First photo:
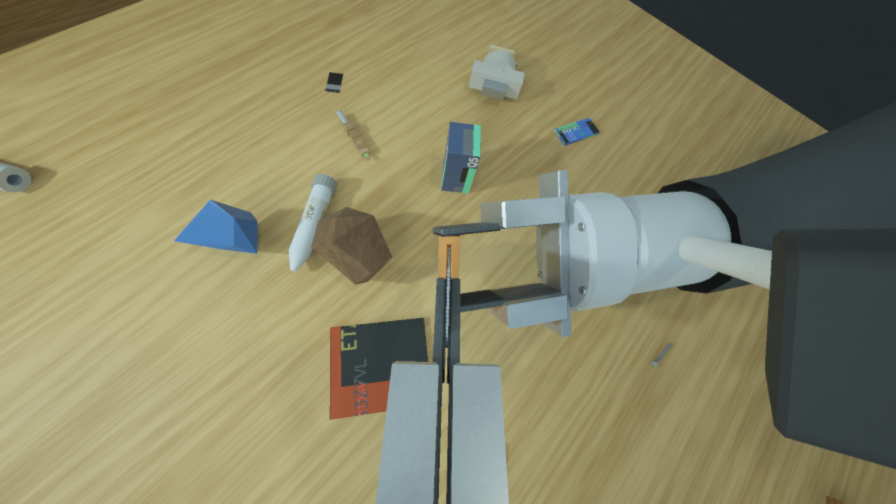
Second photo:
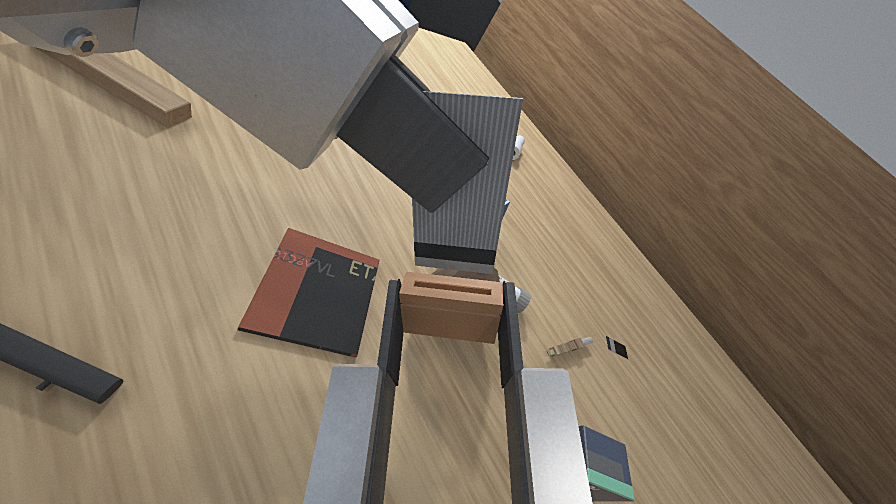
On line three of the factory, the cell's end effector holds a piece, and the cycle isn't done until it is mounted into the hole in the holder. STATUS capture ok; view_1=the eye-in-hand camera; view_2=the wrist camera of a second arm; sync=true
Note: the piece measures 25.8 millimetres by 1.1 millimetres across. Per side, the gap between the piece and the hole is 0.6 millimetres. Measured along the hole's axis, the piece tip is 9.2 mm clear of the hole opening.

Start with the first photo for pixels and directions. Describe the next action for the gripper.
It's lined up and straight, so slide it straight in.
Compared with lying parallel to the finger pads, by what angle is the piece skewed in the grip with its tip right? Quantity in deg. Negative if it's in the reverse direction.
0.0
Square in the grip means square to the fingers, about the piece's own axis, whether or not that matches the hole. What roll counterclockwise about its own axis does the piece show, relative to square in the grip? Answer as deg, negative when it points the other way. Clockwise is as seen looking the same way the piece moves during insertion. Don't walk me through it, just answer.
0.0
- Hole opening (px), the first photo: (448, 271)
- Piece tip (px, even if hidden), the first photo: (448, 274)
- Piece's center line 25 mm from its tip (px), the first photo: (448, 287)
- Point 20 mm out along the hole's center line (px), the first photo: (448, 279)
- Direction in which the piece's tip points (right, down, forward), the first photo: [0.01, -0.12, 0.99]
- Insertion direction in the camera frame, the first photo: [0.01, -0.12, 0.99]
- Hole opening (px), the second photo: (452, 287)
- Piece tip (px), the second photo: (453, 268)
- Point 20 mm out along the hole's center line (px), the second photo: (455, 243)
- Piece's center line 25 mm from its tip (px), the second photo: (457, 204)
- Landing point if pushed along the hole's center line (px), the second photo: (452, 287)
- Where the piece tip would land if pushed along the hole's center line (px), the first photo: (448, 271)
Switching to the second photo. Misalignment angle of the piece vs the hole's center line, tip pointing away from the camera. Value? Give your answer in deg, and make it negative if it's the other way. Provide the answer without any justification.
0.0
